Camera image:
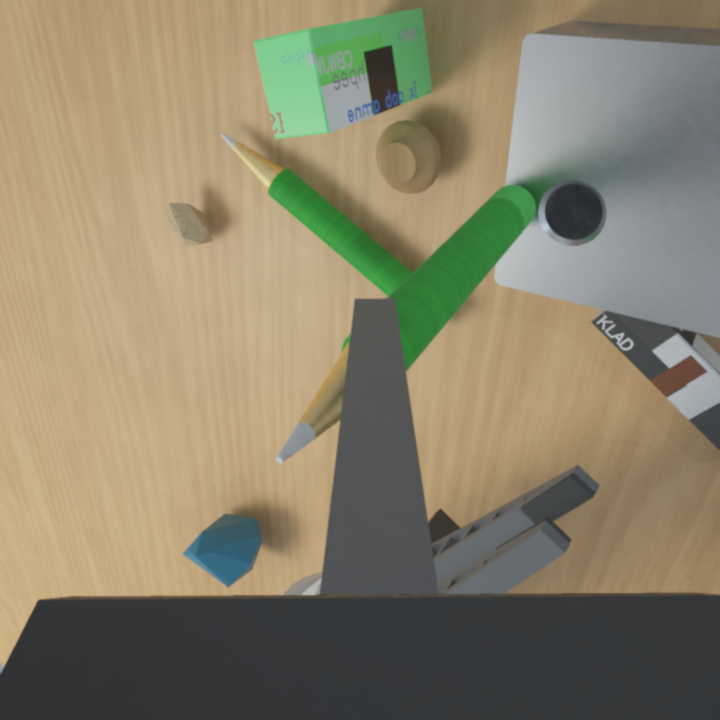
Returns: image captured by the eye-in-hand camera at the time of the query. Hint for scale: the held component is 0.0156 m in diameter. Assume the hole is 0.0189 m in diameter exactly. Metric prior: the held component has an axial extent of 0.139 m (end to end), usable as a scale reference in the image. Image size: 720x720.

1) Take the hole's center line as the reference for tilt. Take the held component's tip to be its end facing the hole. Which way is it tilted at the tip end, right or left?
left

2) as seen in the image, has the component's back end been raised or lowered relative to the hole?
it's been lowered.

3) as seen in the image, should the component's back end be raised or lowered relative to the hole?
it should be raised.

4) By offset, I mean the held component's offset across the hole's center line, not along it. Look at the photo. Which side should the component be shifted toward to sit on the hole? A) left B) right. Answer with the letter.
B

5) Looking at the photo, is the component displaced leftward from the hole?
Yes
